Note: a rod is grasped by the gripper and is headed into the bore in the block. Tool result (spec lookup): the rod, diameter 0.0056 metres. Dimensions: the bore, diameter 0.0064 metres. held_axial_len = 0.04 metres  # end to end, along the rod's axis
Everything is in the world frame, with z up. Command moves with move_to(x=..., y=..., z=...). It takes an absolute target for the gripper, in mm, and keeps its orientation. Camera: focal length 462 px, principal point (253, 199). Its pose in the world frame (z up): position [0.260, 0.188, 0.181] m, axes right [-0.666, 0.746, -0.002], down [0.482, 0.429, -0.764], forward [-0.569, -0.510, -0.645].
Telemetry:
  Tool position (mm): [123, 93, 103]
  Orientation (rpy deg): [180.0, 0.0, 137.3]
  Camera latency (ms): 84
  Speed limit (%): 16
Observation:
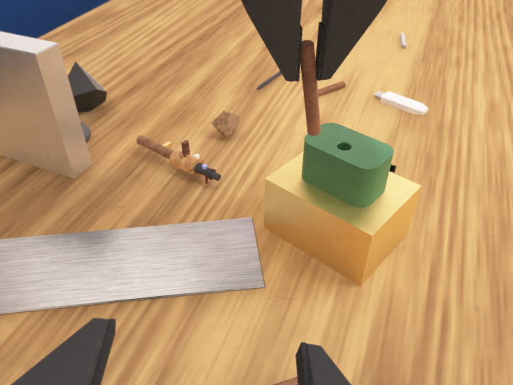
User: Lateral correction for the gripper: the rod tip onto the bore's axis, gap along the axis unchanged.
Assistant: move_to(x=103, y=97, z=103)

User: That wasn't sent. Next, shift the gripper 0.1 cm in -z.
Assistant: move_to(x=123, y=93, z=102)
